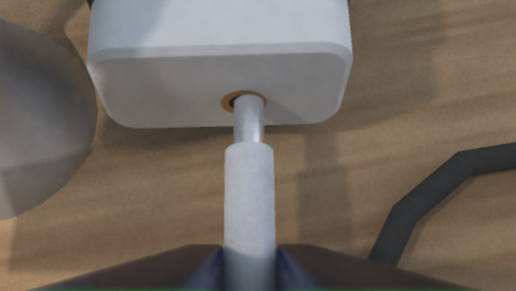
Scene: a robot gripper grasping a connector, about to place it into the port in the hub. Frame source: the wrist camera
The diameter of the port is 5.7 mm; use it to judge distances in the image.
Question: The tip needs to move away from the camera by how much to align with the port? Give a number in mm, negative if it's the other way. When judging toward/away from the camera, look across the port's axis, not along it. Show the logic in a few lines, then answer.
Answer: Tip at [248, 98], port at [243, 102]
Gap along the axis ≈ 1.0 mm
Pushed straight in, it lands at [248, 94]
Its miss has a component of 8.4 px toward the camera
Scale that way ≈ 2.77 px/mm
Offset = 8.4 / 2.77 = 3.0 mm
So: +3.0

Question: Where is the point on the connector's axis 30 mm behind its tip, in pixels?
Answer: [249, 254]

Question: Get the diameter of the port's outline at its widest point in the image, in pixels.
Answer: 30 px

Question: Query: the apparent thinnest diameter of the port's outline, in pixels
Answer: 15 px

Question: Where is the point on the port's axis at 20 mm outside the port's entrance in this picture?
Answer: [245, 200]

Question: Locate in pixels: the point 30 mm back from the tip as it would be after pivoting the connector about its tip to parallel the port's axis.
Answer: [252, 254]
